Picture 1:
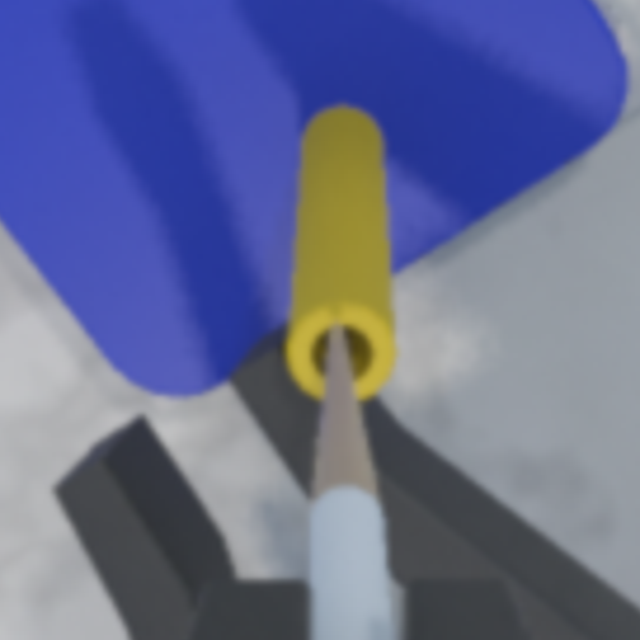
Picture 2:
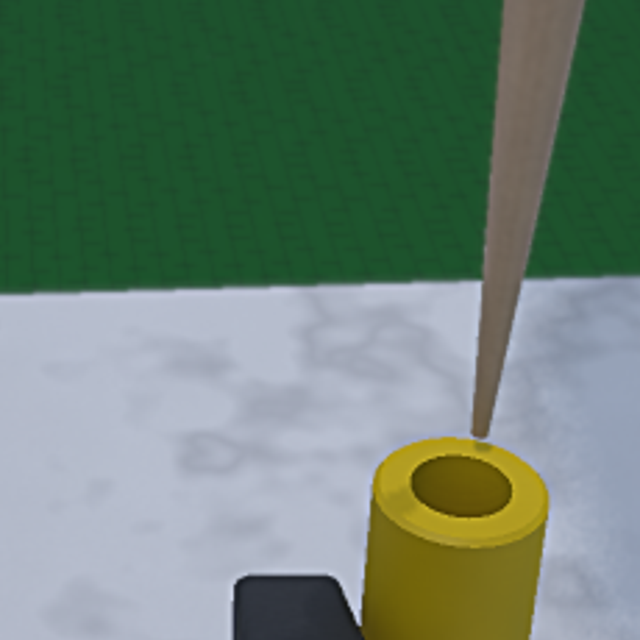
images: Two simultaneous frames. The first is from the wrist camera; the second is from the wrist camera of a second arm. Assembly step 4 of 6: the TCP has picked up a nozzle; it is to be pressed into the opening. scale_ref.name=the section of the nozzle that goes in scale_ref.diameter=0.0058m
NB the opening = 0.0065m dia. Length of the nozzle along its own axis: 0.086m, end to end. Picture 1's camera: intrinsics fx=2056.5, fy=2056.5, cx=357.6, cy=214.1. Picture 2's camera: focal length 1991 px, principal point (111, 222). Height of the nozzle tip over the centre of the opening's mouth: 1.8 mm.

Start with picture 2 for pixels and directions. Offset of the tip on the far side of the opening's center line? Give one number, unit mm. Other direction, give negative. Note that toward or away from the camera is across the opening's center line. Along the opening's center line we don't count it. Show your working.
Picture 2: tip at (479, 433), opening at (461, 486)
Picture 1: tip at (336, 328), opening at (342, 354)
Let g be the gap along the axis, d the offset away from picture 2's camera, and s the offset to the right in picture 2
s ≈ 0.8 mm
In picture 2 it looks 3.5 mm out along the axis: 0.8 g + 0.6 d = 3.5
In picture 1 it looks -2.6 mm out along the axis: 0.38 g - 0.86 d - 0.34 s = -2.6
Solving: g = 1.8 mm, d = 3.5 mm
=> 3.5

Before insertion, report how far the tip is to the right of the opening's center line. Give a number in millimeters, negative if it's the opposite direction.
0.8

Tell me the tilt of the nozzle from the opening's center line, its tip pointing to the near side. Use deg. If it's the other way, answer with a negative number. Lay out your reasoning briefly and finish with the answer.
If it were straight, the nozzle would be seen about 54° from end-on
It's seen about 54° from end-on
Its back end leans 54 - 54 = 0°
=> 0
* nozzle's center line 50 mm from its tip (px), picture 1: (347, 555)
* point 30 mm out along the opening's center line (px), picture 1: (342, 480)
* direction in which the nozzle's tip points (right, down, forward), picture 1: [-0.03, -0.30, 0.95]
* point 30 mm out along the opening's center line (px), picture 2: (510, 64)
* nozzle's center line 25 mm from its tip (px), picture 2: (530, 91)
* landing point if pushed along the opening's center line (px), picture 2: (477, 455)
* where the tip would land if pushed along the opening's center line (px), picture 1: (336, 322)
